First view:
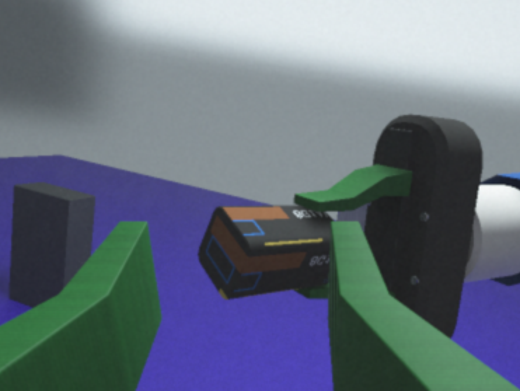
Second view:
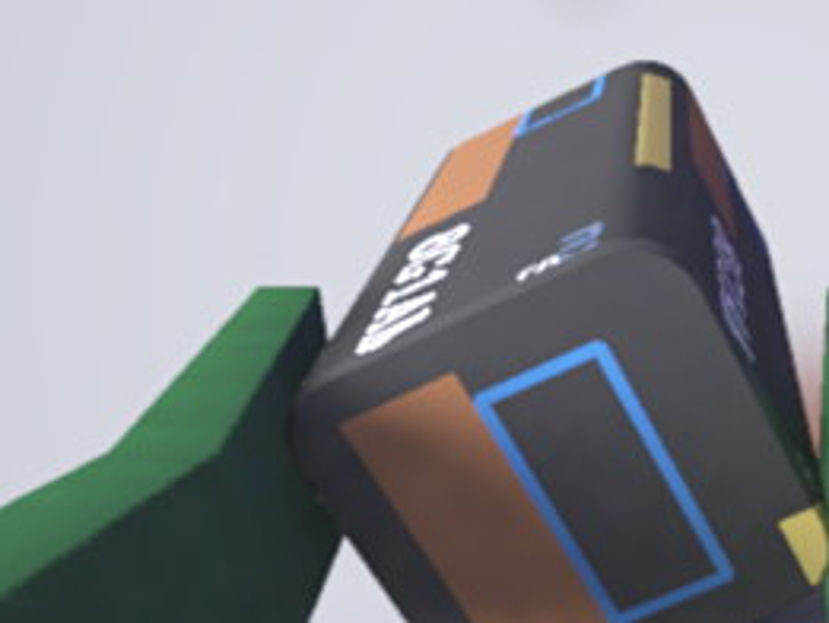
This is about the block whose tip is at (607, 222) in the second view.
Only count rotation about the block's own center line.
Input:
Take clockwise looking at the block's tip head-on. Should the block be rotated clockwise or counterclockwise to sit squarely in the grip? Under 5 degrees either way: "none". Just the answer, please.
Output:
Counterclockwise
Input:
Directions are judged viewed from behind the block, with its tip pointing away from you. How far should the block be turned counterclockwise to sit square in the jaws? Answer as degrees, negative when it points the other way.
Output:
-25
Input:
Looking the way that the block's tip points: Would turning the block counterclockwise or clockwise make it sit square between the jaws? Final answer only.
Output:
Clockwise
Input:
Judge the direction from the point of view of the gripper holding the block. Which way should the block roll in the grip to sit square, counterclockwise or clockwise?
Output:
Clockwise
